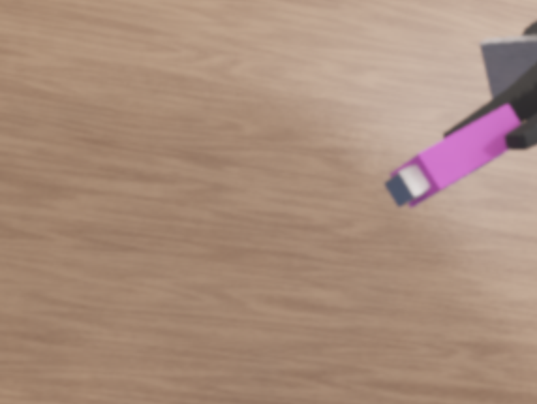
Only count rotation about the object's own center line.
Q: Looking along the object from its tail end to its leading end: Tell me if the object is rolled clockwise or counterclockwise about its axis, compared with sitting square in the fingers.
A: Clockwise

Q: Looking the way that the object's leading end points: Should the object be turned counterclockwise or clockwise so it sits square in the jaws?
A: Counterclockwise
